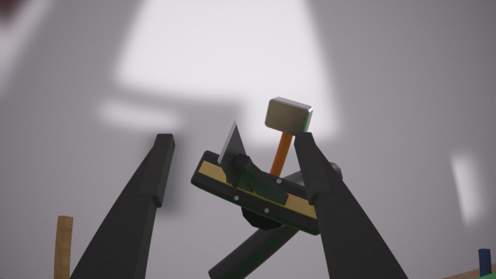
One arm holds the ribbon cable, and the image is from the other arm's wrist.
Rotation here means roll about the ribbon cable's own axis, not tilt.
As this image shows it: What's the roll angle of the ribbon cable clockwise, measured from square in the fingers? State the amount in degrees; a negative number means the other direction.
-6

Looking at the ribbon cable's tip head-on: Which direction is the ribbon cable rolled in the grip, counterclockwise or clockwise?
Counterclockwise

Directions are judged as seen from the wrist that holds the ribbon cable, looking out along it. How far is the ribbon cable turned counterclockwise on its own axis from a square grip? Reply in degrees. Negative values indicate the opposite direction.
-6
